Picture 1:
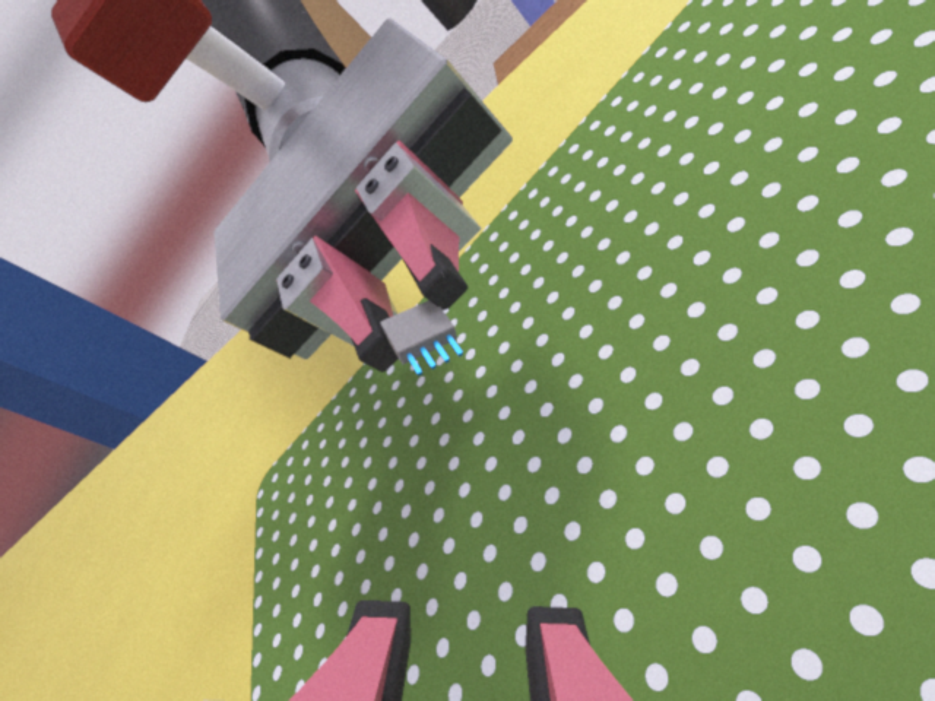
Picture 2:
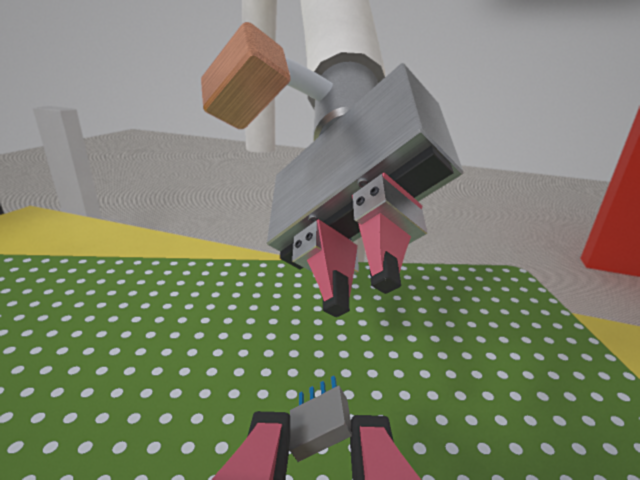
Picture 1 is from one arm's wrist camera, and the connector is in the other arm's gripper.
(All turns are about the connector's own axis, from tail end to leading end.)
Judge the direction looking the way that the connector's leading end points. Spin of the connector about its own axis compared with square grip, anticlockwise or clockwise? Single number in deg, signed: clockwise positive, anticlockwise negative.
-30
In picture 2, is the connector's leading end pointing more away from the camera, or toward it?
away
